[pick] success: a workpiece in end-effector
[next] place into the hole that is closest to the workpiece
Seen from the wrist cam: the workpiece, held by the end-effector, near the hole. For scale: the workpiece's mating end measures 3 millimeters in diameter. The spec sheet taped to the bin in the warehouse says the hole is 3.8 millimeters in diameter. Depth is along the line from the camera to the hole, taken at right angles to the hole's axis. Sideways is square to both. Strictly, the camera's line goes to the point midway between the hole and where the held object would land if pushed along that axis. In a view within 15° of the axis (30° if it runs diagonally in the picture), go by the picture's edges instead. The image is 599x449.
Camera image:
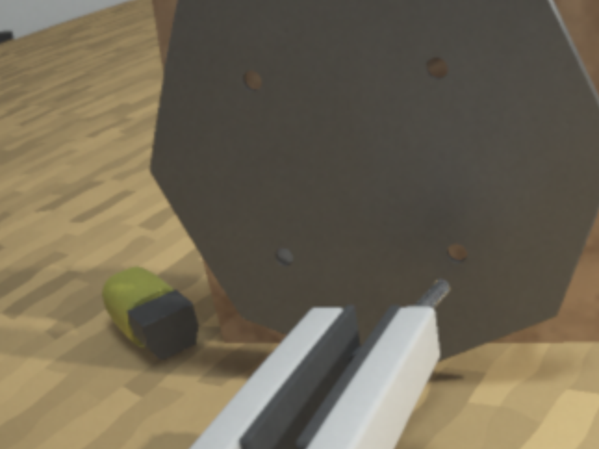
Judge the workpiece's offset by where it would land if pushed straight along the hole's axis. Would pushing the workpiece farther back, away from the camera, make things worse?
Yes

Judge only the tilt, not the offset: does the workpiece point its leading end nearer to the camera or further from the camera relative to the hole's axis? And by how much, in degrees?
13° nearer

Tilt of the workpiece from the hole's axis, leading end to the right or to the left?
right

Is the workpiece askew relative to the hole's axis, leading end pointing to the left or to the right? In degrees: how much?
14° right

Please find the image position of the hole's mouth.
(456, 253)

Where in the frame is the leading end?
(443, 285)

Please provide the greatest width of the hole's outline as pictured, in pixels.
21

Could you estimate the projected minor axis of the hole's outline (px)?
18

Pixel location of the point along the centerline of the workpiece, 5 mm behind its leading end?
(429, 300)

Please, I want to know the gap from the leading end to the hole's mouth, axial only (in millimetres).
4.1

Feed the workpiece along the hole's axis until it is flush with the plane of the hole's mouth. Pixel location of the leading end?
(447, 275)

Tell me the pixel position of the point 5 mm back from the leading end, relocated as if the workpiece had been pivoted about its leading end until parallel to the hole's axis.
(437, 299)
